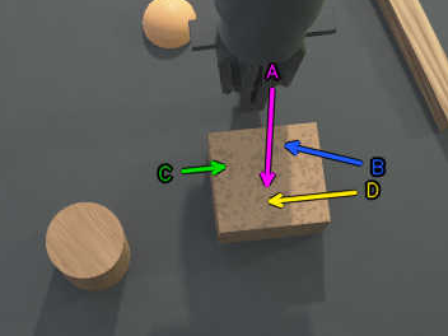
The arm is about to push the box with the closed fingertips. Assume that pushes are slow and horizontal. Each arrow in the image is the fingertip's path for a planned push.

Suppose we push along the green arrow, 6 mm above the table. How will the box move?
It slides, and turns clockwise by about 10° (seen from above).
